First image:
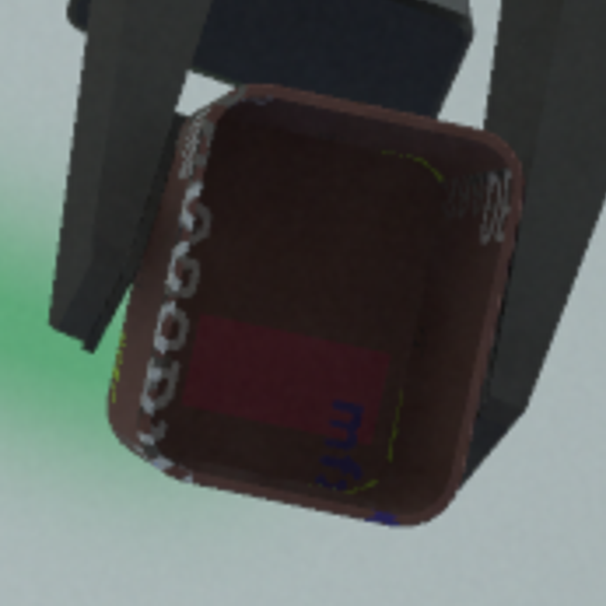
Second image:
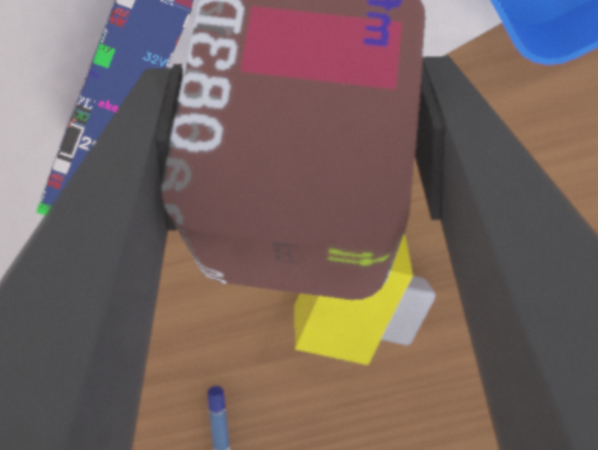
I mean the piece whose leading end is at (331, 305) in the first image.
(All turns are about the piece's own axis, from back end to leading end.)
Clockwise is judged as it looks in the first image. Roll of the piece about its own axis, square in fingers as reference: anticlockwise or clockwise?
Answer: anticlockwise
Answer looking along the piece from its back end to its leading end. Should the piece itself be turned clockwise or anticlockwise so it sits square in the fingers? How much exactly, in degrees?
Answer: 10° anticlockwise
